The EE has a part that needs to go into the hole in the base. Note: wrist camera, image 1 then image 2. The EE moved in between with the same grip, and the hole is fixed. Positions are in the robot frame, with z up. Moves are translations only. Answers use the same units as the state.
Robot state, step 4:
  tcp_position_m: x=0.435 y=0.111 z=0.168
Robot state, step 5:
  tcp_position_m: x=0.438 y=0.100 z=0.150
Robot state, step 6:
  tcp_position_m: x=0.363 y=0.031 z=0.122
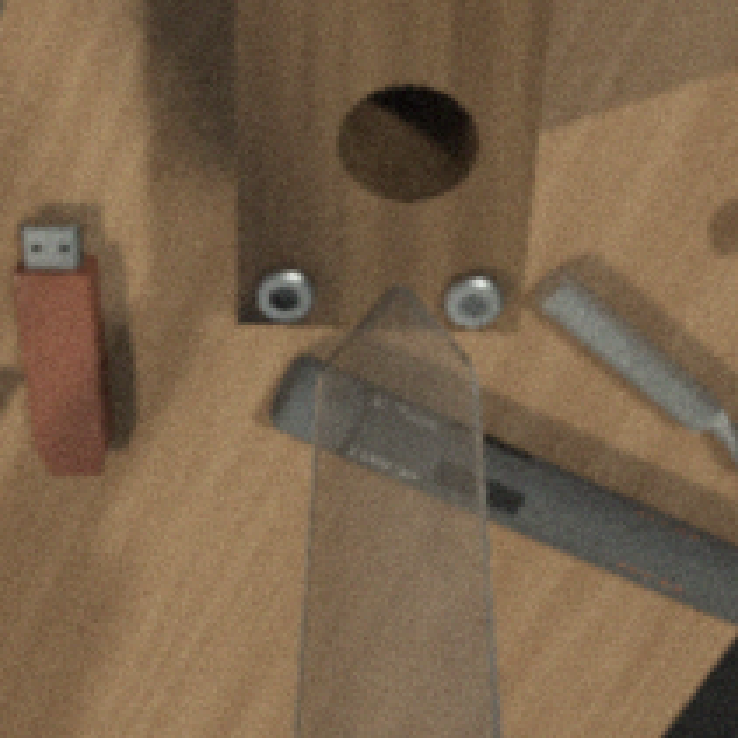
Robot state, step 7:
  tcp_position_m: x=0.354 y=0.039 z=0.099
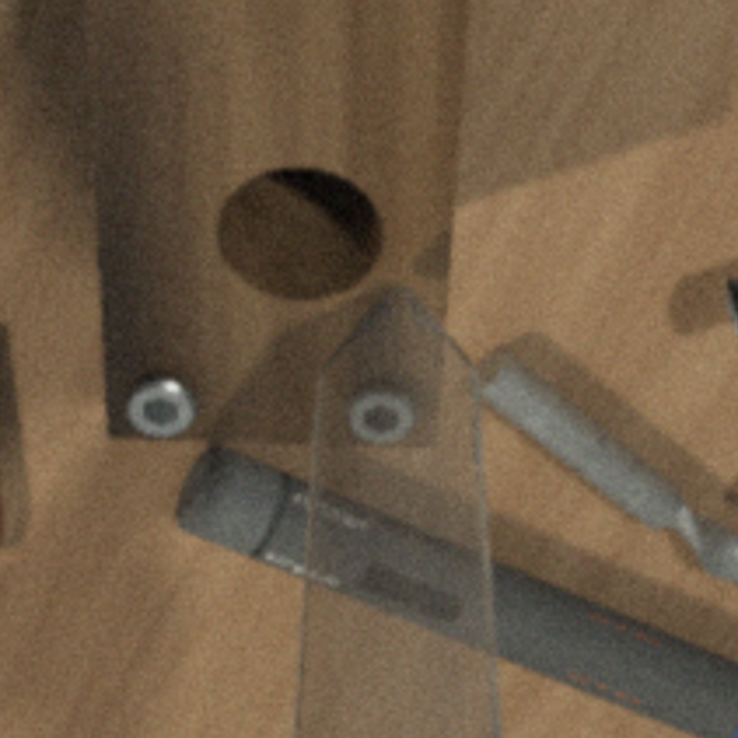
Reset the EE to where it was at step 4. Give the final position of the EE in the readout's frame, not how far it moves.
x=0.435 y=0.111 z=0.168
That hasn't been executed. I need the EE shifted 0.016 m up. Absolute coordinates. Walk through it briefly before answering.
Now at x=0.354 y=0.039 z=0.099
Move by x=0.000 y=0.000 z=0.016
x: 0.354 + 0.000 = 0.354
y: 0.039 + 0.000 = 0.039
z: 0.099 + 0.016 = 0.115
Answer: x=0.354 y=0.039 z=0.115
